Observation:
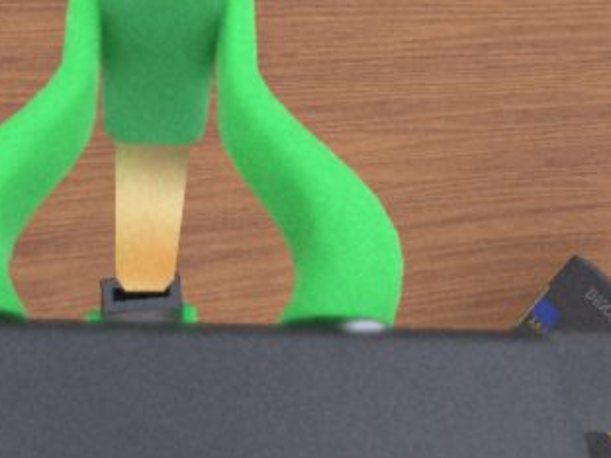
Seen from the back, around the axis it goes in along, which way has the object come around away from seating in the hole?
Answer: Clockwise
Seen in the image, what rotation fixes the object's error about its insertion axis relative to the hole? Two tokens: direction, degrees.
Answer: anticlockwise 7
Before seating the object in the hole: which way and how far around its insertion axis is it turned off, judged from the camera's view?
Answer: clockwise 7°
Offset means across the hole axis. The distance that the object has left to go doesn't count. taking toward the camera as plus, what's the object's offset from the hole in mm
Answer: +2.9 mm
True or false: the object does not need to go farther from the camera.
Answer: False
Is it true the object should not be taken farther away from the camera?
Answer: No
